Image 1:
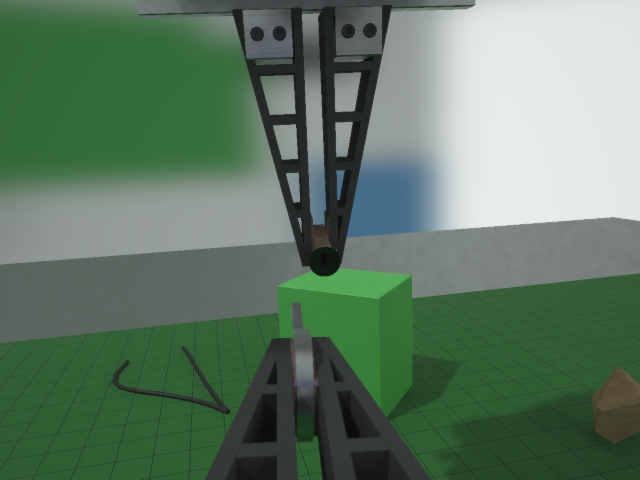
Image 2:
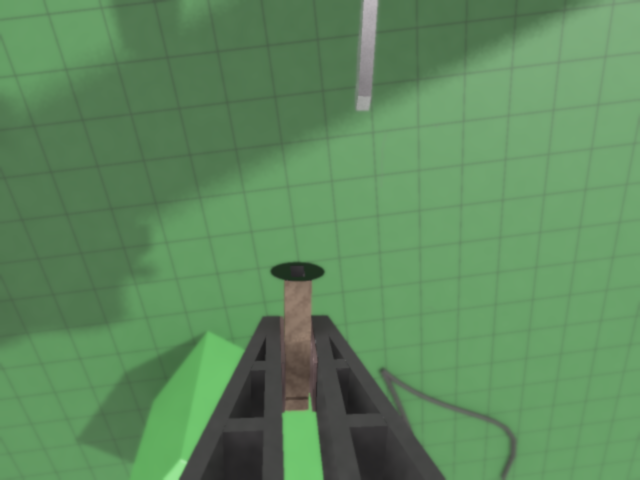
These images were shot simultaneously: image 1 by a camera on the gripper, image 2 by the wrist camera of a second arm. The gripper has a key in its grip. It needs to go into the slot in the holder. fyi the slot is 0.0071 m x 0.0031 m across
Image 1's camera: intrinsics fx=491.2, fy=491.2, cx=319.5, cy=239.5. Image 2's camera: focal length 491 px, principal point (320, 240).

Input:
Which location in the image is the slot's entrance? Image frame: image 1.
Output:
(324, 261)

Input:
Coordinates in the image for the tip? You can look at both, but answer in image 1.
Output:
(295, 307)

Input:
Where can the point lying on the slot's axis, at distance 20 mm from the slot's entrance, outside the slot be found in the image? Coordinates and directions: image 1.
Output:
(330, 282)

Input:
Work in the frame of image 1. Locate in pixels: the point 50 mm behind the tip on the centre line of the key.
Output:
(304, 403)

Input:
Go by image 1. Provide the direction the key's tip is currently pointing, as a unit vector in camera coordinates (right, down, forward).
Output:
[-0.09, -0.30, 0.95]

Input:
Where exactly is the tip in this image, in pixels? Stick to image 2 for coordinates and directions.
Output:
(361, 110)

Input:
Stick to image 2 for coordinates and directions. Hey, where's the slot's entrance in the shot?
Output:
(297, 271)

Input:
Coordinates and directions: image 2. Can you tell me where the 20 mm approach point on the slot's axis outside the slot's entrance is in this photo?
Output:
(298, 185)

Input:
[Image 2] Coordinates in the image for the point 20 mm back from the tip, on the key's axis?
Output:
(368, 6)

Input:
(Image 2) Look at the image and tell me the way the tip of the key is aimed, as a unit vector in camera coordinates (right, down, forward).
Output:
[-0.04, 0.95, 0.32]

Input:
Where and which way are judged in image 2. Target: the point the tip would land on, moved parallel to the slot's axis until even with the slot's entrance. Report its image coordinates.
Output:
(353, 269)

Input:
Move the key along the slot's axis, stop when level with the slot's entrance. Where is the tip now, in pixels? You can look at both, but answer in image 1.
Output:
(291, 266)

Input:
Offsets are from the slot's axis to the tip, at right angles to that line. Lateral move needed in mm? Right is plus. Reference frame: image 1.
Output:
13 mm

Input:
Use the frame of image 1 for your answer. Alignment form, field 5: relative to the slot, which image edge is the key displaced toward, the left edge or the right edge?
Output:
Left edge

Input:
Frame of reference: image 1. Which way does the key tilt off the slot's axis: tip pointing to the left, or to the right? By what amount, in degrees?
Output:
0°

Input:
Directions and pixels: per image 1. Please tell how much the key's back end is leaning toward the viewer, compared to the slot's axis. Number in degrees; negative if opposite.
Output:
1

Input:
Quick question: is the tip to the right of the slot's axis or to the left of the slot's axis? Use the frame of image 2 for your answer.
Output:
Right

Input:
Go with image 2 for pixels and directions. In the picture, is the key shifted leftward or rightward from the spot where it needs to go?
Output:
It's shifted rightward.
